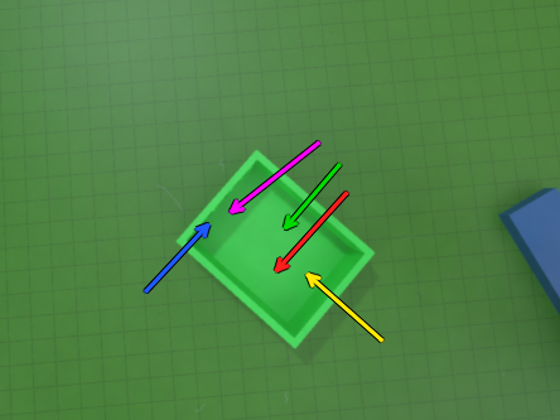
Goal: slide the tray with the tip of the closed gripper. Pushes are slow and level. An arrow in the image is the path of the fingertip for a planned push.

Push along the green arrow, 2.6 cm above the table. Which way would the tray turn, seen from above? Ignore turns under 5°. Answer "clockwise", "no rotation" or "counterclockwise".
no rotation
